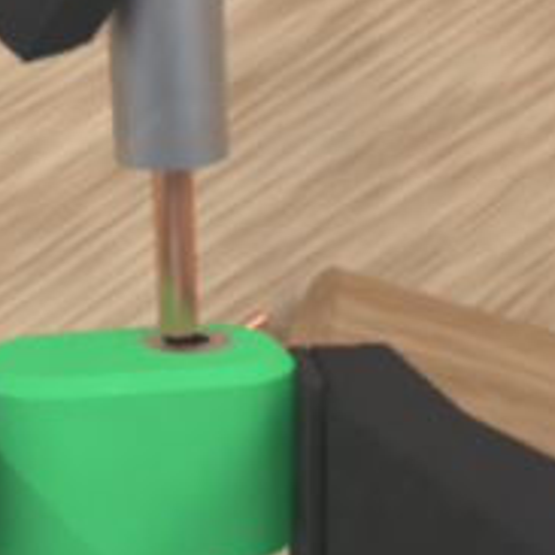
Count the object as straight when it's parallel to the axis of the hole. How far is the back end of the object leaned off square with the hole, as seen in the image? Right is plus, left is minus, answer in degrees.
-2.1°

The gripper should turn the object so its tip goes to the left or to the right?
So the tip goes to the left.

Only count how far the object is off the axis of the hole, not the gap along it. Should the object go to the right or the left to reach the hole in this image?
The right

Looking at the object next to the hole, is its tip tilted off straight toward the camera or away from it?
Its tip is tilted off away from the camera.

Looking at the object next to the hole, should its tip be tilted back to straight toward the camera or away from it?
Its tip should be tilted back toward the camera.
